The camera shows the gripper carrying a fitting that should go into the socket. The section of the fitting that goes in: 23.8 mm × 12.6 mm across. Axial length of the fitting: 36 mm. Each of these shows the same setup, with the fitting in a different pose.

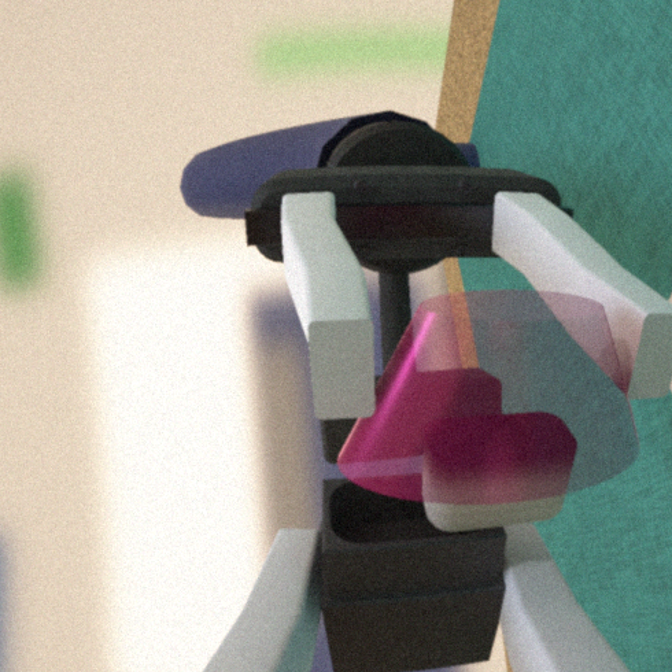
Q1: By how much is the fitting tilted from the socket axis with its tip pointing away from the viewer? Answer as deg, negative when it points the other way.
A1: 0
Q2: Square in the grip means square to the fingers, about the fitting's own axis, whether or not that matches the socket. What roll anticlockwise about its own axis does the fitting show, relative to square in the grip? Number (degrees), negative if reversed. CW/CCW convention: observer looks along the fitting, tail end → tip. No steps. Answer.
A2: 0
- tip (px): [491, 502]

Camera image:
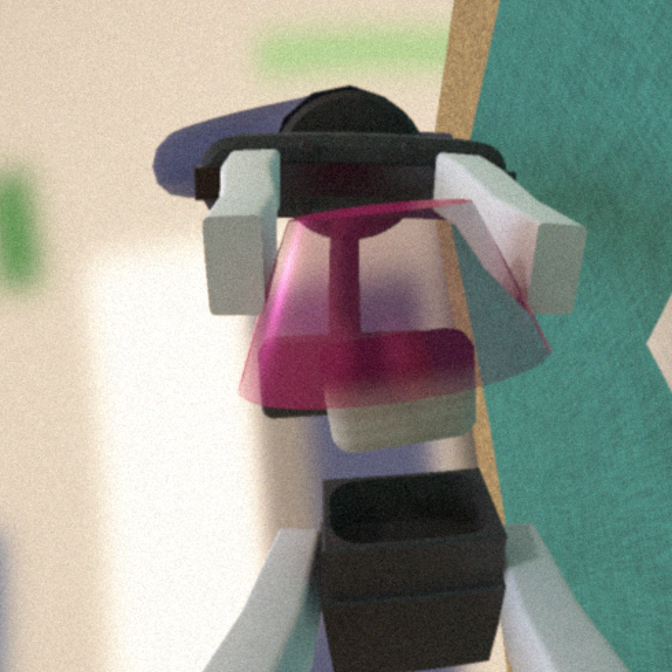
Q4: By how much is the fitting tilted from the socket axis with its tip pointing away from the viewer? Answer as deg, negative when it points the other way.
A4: -2
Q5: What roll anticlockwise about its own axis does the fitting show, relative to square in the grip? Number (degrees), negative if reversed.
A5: 0
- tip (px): [403, 425]
